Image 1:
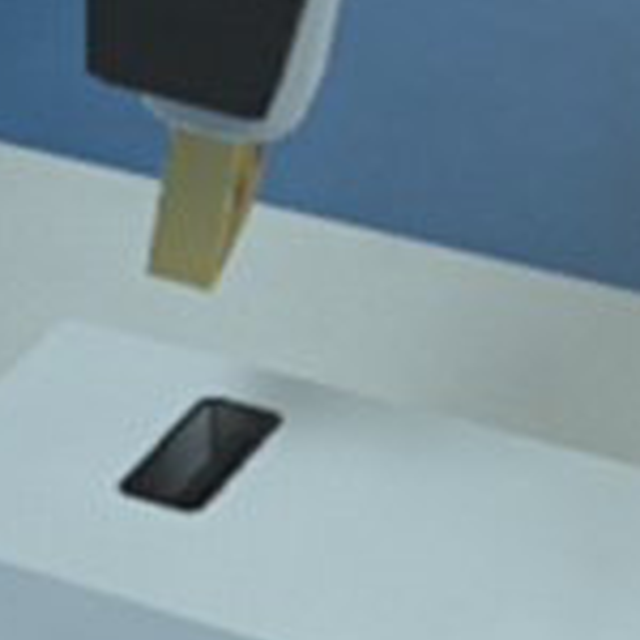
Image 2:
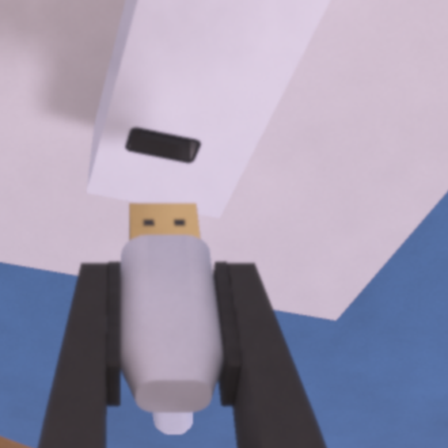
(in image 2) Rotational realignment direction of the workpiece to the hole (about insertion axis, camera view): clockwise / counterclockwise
clockwise

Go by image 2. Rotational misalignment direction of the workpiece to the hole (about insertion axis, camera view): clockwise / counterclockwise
counterclockwise

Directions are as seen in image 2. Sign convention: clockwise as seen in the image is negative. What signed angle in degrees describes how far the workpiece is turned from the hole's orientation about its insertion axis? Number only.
13

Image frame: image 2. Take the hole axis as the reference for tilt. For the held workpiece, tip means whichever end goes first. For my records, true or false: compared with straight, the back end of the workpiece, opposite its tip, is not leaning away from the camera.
True

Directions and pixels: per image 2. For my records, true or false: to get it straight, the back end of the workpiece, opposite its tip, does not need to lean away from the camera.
False

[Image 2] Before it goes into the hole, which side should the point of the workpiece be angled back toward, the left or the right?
It should be angled back toward the right.
